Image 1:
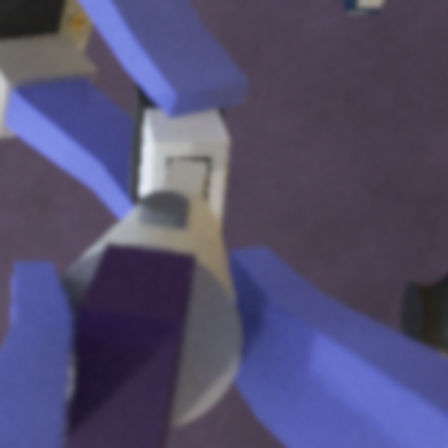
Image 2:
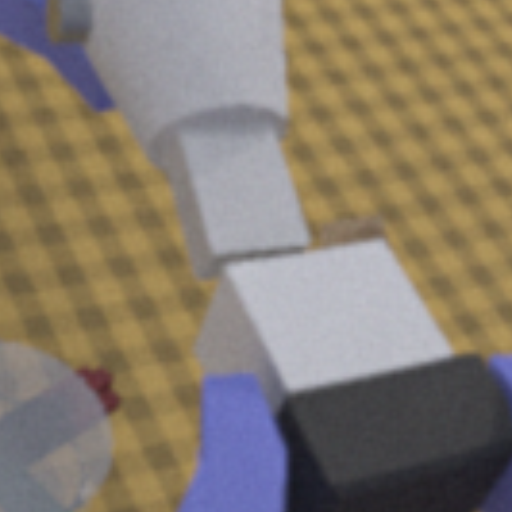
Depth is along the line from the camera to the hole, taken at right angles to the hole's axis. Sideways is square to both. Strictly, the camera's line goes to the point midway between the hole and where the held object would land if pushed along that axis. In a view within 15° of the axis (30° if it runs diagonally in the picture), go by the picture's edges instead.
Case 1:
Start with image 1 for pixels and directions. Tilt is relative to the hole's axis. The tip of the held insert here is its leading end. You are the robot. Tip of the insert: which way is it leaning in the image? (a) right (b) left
a
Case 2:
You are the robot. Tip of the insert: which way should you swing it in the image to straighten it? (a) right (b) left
b
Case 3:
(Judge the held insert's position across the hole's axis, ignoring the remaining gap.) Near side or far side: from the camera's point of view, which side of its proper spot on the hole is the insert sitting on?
Near side
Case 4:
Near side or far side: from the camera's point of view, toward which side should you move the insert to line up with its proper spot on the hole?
Far side
